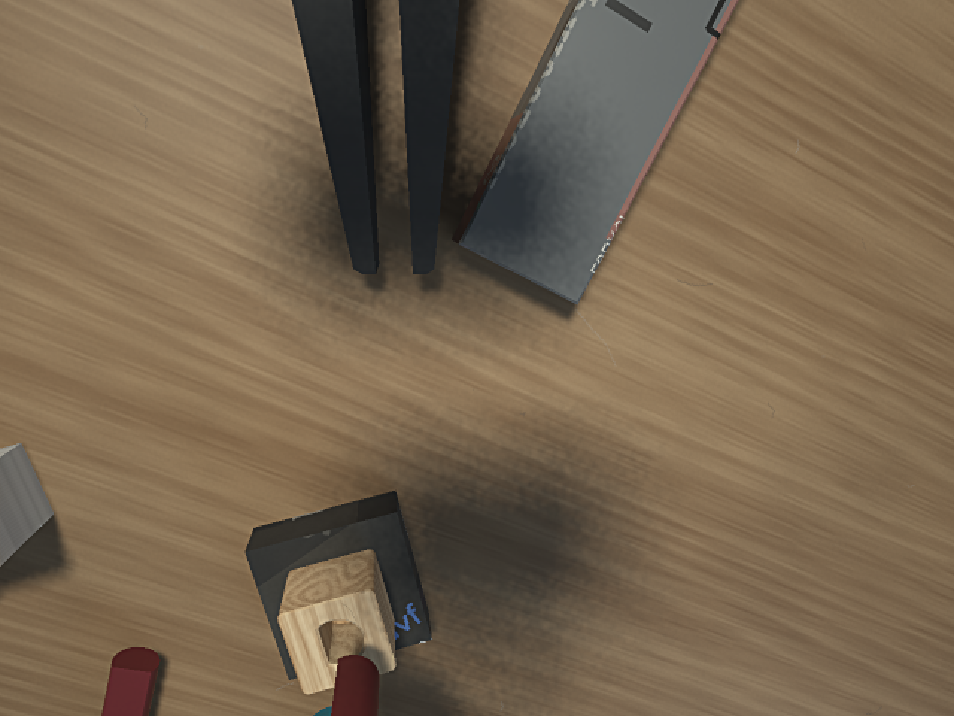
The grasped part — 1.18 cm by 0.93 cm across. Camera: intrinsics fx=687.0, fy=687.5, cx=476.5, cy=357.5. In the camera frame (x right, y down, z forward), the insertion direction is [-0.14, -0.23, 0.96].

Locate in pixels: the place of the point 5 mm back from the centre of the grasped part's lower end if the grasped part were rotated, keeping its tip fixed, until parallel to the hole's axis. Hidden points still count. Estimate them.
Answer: [351, 694]
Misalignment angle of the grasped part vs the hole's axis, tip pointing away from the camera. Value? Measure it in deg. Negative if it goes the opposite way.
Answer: -0.5
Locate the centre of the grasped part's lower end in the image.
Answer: [352, 678]
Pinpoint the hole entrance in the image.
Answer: [337, 643]
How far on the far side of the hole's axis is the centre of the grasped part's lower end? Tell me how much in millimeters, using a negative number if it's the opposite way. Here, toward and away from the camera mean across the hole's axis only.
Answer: -0.5
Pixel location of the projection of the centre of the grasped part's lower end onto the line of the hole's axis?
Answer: [334, 680]
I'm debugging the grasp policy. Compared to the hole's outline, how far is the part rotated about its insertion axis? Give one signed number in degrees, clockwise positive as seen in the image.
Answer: 18.6°
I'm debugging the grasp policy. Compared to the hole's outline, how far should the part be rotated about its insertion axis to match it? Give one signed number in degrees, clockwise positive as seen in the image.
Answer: -18.6°
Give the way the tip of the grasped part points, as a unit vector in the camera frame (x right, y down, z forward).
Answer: [-0.11, -0.24, 0.96]
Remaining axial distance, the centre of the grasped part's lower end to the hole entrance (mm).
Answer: 12.7 mm
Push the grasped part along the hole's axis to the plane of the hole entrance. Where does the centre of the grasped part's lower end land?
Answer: [354, 641]
